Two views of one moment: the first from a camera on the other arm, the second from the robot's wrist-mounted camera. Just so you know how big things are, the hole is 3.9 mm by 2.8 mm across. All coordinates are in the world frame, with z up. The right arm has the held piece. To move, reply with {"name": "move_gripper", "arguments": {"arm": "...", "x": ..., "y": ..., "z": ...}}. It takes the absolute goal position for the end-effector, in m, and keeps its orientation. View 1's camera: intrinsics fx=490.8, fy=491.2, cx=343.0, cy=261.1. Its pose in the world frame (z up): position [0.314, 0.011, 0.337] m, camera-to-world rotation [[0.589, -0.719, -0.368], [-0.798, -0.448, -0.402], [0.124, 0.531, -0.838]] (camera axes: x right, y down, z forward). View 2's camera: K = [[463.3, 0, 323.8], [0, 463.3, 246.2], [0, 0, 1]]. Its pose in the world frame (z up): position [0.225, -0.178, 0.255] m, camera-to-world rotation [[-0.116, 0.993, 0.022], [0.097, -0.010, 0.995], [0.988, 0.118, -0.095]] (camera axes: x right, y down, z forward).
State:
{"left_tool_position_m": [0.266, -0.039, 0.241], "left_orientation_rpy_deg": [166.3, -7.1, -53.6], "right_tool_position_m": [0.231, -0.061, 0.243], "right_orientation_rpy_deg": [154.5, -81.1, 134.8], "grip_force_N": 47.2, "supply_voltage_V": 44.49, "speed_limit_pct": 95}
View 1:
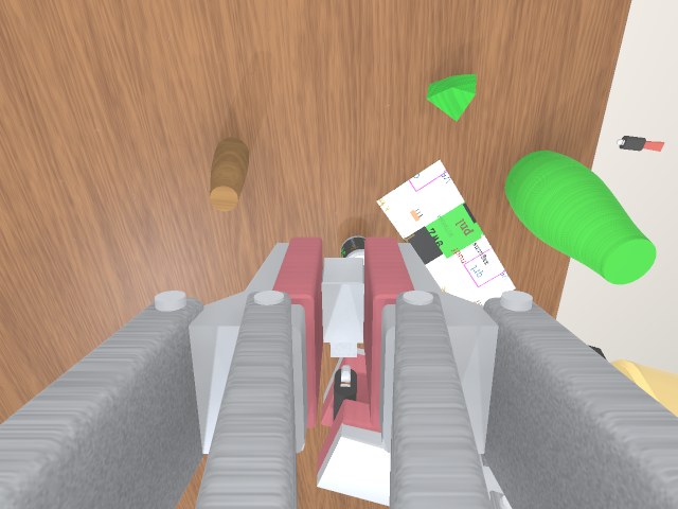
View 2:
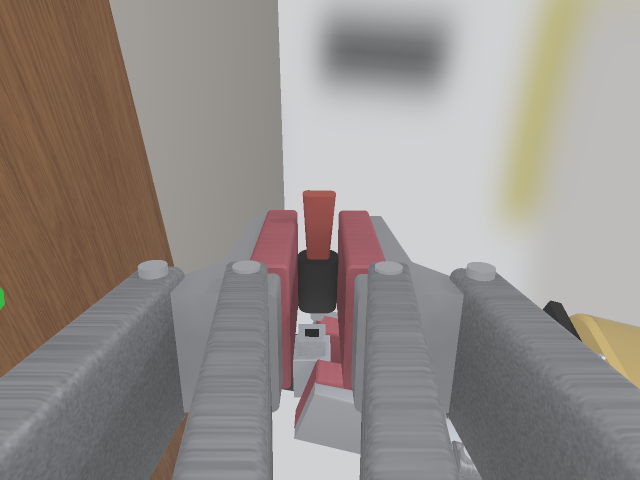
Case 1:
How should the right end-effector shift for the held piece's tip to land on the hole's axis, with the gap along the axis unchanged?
{"name": "move_gripper", "arguments": {"arm": "right", "x": 0.231, "y": -0.061, "z": 0.242}}
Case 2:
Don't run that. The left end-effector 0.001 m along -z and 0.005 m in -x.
{"name": "move_gripper", "arguments": {"arm": "left", "x": 0.261, "y": -0.039, "z": 0.240}}
